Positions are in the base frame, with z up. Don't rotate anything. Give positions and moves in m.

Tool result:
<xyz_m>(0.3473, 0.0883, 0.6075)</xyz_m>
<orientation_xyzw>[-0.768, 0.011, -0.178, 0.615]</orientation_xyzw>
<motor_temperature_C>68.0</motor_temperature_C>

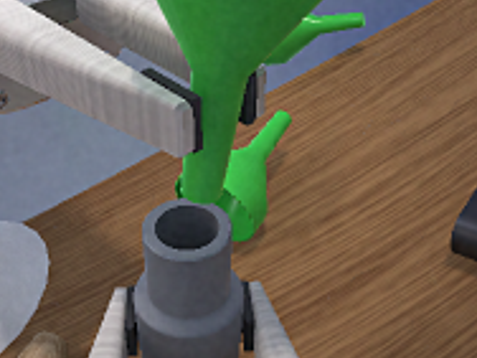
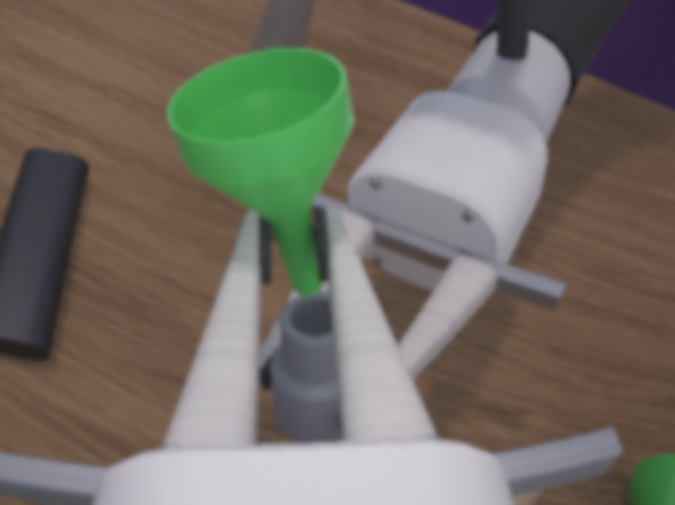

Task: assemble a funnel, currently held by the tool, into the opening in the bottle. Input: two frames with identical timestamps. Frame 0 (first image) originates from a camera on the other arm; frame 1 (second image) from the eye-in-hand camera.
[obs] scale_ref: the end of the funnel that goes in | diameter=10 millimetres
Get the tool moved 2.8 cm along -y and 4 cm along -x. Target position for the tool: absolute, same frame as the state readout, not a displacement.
(0.3073, 0.0603, 0.6075)

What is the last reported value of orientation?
[-0.768, 0.011, -0.178, 0.615]
